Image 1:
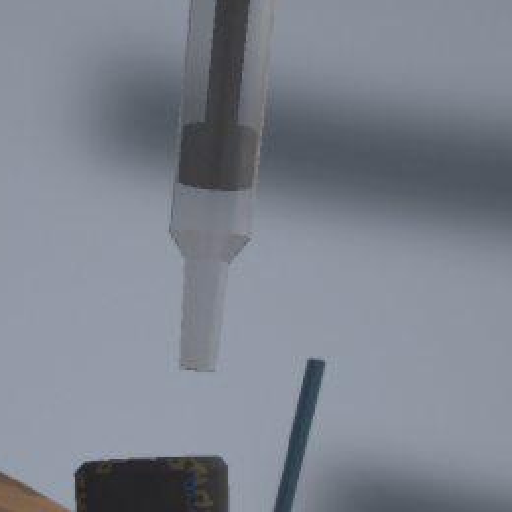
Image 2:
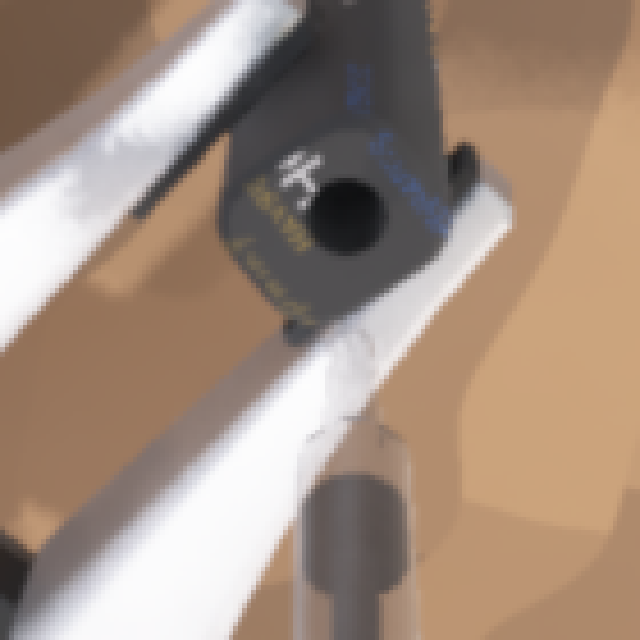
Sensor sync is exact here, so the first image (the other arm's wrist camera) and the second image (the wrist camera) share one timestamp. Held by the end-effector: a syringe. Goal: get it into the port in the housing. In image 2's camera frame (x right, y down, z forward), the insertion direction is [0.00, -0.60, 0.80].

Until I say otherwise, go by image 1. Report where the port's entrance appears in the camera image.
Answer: [154, 458]
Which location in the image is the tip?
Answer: [196, 370]
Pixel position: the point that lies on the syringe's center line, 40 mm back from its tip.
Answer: [230, 23]
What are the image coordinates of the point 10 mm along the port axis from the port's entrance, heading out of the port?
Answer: [151, 380]
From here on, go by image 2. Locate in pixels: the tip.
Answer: [350, 345]
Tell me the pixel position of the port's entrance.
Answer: [345, 217]
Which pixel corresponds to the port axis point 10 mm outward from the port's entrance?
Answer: [344, 265]
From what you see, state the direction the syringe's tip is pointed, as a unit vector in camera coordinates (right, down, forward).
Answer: [-0.02, -0.72, 0.69]
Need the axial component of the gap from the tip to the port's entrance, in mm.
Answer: 11 mm
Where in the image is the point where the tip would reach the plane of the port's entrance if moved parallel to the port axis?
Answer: [351, 291]
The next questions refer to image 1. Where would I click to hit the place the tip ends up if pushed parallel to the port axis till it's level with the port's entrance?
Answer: [199, 457]
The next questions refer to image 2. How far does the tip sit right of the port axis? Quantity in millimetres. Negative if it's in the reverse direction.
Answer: 1
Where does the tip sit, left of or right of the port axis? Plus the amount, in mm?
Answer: right, 1 mm
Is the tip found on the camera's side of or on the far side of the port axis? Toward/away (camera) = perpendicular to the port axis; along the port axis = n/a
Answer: far side
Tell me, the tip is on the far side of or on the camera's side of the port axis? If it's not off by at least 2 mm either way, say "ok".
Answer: far side
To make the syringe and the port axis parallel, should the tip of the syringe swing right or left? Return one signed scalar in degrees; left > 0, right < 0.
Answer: -1
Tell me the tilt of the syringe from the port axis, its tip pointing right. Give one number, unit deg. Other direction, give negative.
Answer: -1
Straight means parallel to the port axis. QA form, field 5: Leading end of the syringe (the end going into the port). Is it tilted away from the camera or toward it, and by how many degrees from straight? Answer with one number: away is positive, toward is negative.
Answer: -10°
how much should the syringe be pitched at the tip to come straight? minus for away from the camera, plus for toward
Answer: -10°
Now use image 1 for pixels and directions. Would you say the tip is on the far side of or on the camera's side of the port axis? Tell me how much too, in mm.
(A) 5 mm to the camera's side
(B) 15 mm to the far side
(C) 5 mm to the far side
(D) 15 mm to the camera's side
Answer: A
